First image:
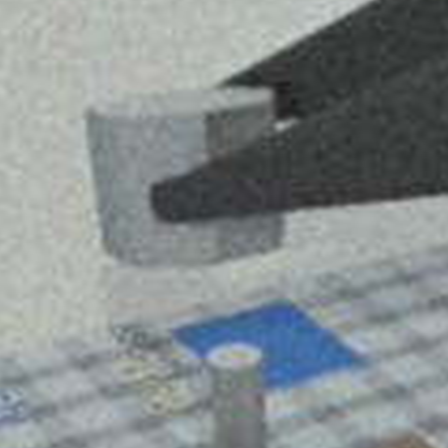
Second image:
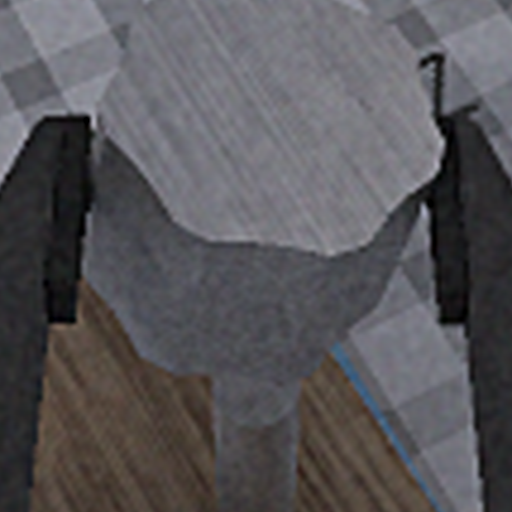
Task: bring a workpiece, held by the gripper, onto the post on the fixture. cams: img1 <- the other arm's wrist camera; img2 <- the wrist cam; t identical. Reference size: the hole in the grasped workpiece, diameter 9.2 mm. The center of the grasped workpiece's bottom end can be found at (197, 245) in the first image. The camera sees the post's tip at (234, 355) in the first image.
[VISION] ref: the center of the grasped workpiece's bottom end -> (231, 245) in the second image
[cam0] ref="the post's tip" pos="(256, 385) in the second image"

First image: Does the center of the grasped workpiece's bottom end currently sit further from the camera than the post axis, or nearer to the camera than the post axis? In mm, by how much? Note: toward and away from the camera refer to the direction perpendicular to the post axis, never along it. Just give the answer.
2.0 mm nearer

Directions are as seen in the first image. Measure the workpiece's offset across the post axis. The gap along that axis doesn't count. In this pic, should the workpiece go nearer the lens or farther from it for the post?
Farther

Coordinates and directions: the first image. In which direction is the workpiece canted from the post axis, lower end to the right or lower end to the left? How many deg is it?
1° right

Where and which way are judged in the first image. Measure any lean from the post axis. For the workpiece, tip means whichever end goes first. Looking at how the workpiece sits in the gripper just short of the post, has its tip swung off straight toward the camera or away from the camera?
Its tip has swung 10° toward the camera.

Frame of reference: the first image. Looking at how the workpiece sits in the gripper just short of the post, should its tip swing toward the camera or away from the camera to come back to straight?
Its tip should swing 10° away from the camera.

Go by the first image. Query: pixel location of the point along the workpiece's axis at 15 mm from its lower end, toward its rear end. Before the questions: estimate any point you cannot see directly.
(186, 150)

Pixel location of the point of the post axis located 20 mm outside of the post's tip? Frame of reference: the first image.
(224, 244)

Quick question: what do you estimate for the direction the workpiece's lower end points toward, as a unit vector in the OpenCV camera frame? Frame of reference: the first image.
[0.06, 0.92, 0.39]

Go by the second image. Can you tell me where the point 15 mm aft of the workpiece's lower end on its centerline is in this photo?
(259, 155)

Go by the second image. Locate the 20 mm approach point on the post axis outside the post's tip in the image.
(256, 290)

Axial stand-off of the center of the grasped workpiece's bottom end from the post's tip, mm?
20.8 mm

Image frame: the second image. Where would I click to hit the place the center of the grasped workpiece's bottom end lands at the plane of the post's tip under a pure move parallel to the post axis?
(233, 346)

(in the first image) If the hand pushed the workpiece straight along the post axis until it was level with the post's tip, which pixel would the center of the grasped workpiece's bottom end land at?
(208, 363)

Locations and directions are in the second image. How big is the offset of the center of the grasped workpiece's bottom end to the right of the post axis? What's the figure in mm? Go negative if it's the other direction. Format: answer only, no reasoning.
-2.3

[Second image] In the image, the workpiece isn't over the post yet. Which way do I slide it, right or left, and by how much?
Right, 2.3 mm
